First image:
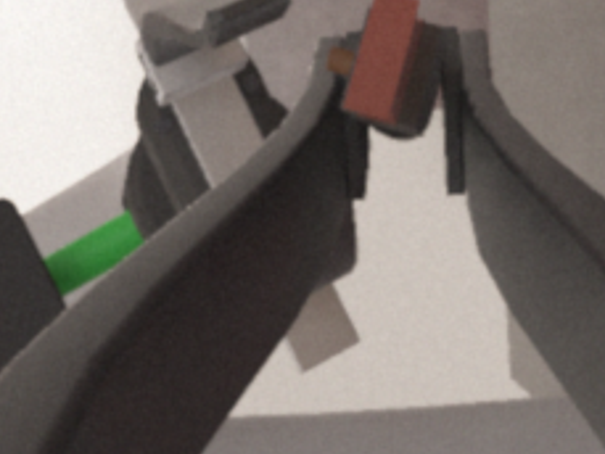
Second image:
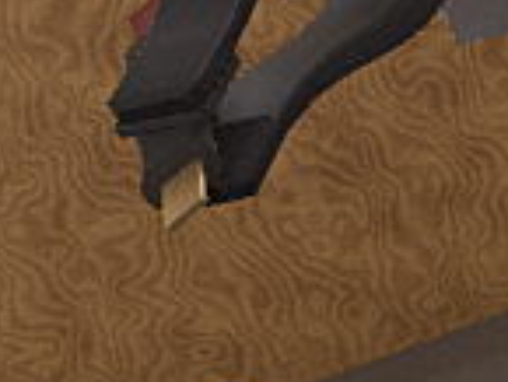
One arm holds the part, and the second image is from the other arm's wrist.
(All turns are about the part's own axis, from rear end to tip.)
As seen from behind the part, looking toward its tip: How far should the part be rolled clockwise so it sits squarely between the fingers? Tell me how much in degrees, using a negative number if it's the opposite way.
-17
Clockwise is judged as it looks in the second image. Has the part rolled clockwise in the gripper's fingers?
No
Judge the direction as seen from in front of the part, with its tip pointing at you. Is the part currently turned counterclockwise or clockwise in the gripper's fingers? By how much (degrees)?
Counterclockwise, 17 degrees
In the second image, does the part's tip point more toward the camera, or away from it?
Toward
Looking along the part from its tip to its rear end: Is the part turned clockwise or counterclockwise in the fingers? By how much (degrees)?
Counterclockwise, 17 degrees
